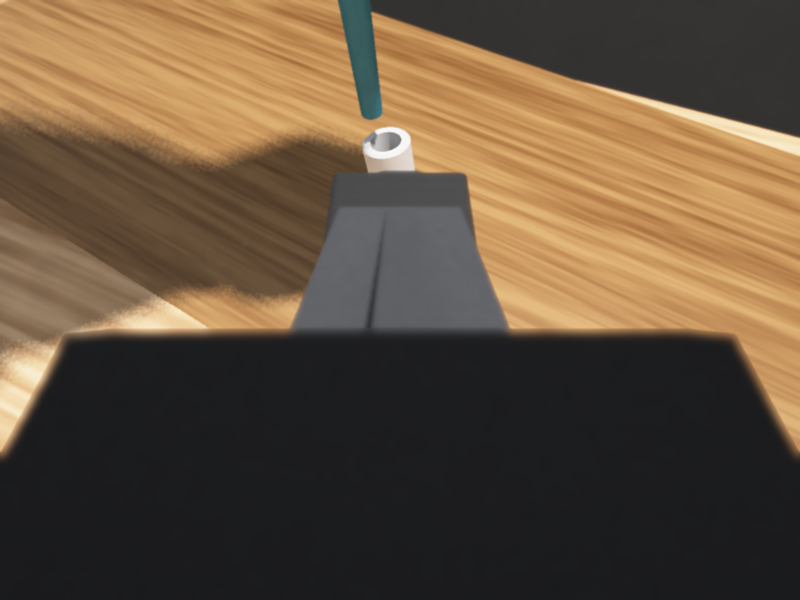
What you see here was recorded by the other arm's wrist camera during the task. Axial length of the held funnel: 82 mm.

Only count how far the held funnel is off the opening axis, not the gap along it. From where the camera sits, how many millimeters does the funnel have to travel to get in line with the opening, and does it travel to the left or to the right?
2.3 mm, to the right
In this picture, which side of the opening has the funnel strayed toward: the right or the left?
It has strayed toward the left.
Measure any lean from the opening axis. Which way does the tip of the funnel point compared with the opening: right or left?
Left
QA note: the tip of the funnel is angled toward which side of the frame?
Left
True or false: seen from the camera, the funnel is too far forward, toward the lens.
False
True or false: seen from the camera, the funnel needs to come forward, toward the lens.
True
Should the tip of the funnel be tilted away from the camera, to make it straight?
No
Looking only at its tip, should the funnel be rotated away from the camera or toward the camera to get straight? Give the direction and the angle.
Toward the camera, 6.1°
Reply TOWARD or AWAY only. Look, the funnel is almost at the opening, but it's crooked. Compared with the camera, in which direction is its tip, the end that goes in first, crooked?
AWAY
